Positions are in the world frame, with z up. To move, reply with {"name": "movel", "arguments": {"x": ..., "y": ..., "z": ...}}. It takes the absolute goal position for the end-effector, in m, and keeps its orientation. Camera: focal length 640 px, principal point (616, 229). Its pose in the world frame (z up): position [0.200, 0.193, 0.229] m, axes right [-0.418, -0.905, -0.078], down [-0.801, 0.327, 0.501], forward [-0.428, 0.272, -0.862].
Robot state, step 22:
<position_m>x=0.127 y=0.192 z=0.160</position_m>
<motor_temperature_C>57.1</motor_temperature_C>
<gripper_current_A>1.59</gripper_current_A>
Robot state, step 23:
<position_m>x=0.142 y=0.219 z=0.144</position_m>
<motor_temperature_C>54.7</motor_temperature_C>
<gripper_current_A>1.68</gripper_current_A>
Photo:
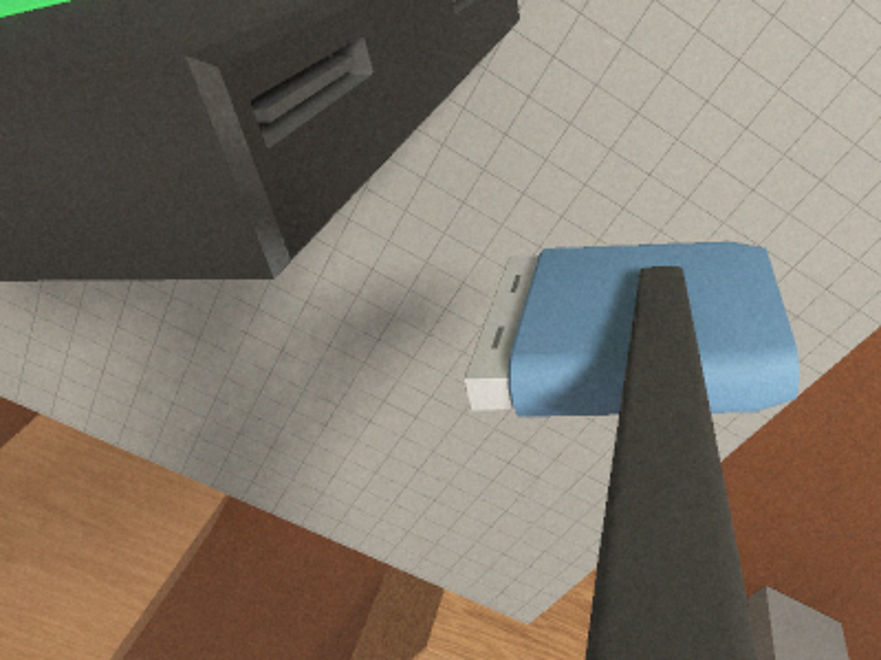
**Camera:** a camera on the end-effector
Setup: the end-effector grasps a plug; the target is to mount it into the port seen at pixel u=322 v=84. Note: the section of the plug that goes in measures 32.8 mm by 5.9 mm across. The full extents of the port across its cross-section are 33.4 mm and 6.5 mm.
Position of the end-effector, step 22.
x=0.127 y=0.192 z=0.160
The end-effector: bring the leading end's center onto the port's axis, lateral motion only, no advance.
{"name": "movel", "arguments": {"x": 0.178, "y": 0.205, "z": 0.136}}
